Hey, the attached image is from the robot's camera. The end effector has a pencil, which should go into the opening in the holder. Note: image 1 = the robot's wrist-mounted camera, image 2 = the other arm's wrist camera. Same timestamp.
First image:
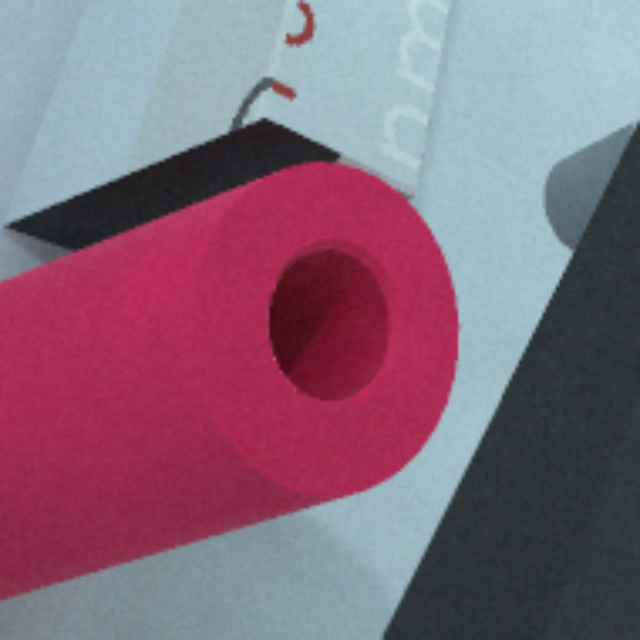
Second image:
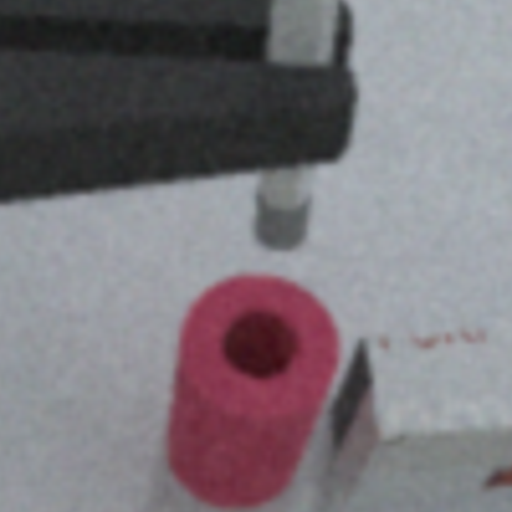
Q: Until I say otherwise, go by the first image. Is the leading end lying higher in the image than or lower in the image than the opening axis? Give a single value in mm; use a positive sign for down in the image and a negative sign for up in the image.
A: -2.1

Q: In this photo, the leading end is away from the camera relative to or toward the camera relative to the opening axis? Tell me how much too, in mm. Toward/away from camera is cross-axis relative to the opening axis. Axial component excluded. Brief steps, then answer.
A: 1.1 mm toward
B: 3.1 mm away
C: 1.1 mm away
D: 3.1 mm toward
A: The first image: leading end at (578, 209), opening at (338, 321)
The second image: leading end at (279, 236), opening at (260, 343)
Let g be the gap along the axis, d the offset away from the first image's camera, and s the offset downward in the first image
s ≈ -2.1 mm
In the first image it looks 17.8 mm out along the axis: 0.69 g + 0.72 d + 0.01 s = 17.8
In the second image it looks 16.5 mm out along the axis: 0.46 g - 0.53 d - 0.71 s = 16.5
Solving: g = 29.1 mm, d = -3.1 mm
Answer: D

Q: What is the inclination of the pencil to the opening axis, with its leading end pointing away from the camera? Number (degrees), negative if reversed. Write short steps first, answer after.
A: If it were straight, the pencil would be seen about 52° from end-on
It's seen about 42° from end-on
Its back end leans 52 - 42 = 10° toward the camera, so its leading end points away from the camera
Answer: 10

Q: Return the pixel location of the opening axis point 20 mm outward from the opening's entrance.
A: (521, 257)

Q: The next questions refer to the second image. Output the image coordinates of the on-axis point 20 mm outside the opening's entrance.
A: (275, 286)

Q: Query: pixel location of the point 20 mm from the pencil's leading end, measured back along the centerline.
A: (290, 139)

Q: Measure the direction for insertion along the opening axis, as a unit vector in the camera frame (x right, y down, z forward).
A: [-0.04, 0.44, 0.90]

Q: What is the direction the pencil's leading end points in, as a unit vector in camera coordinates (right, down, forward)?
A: [0.00, 0.60, 0.80]

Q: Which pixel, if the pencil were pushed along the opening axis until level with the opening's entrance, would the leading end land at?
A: (257, 324)

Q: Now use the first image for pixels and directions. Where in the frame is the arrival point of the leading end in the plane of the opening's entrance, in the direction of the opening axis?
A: (302, 307)
